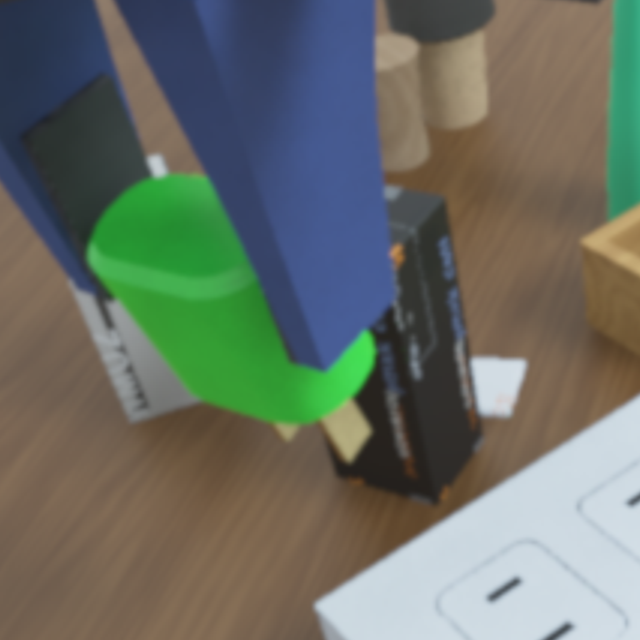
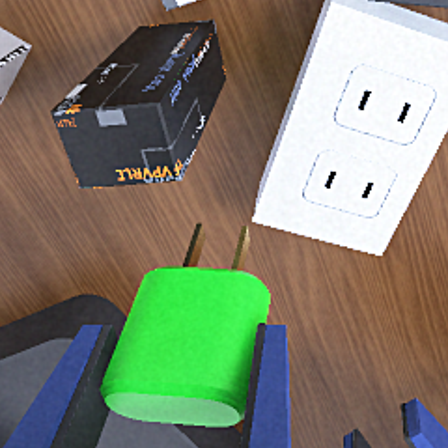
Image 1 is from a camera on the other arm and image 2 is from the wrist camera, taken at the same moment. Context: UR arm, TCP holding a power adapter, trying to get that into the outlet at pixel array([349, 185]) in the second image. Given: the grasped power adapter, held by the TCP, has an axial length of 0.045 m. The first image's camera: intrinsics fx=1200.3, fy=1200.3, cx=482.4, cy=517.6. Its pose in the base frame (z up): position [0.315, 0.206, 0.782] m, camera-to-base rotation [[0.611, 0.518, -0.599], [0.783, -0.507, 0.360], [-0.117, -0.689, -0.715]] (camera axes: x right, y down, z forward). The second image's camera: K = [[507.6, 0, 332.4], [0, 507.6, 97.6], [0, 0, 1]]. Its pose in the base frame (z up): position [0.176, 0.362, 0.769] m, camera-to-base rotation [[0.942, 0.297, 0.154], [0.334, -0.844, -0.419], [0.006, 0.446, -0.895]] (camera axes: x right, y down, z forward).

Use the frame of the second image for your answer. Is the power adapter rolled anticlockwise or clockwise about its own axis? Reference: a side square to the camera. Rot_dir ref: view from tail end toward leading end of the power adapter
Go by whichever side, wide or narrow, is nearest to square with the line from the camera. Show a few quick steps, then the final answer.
Across its leading end, its midline runs from x=199, y=229 to x=249, y=232
Square to the camera, that would run from x=198, y=224 to x=248, y=236
So it's rolled about 18° anticlockwise
=> Anticlockwise
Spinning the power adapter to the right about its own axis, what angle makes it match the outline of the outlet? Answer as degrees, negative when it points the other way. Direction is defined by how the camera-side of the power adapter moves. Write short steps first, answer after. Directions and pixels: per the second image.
Across its leading end, its midline runs from x=199, y=229 to x=249, y=232
Matched to the outlet, that would run from x=199, y=224 to x=248, y=237
So it's rolled about 20° to the left
=> 20
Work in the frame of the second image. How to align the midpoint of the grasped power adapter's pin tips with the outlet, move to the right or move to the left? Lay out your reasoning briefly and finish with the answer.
Leading end at x=224, y=230, outlet at x=349, y=185
Gap along the axis ≈ 22.4 mm
Pushed straight in, it lands at x=237, y=182
Its miss has a component of 111.5 px to the left
Scale that way ≈ 3.14 px/mm
Offset = 111.5 / 3.14 = 35.5 mm
=> Right
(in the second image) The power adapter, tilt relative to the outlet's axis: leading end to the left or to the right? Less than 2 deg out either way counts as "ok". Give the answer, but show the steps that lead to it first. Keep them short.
Leading end at x=224, y=230
30 mm back along its center line: x=193, y=337
If it were straight, that would be at x=199, y=320
The difference has a component of 6.7 px to the left
At about 4.4 px/mm, that's 6.7 / 4.4 = 1.5 mm
Its tail end leans asin(1.5 / 30) = 3° that way, so its leading end points to the right
=> Right
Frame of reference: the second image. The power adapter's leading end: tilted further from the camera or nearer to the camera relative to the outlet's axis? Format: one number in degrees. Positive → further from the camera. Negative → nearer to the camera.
-14
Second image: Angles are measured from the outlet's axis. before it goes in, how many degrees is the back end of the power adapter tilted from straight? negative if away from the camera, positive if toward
-14°
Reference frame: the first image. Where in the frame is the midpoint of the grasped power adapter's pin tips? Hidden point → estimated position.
x=326, y=436
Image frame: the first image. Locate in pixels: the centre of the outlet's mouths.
x=529, y=612
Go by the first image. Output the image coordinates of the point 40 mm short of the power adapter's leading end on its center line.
x=203, y=253
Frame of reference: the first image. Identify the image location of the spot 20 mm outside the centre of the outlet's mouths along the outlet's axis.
x=517, y=524
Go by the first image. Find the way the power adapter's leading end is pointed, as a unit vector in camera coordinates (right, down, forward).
[0.30, 0.55, 0.78]
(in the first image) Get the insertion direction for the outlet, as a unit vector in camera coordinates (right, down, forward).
[0.12, 0.69, 0.72]
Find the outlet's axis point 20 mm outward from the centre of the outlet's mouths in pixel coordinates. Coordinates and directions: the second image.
x=351, y=227
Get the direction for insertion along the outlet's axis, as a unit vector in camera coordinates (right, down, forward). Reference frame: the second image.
[-0.01, -0.45, 0.89]
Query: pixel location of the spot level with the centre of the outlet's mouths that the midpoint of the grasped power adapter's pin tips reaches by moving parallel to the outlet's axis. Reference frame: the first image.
x=353, y=533
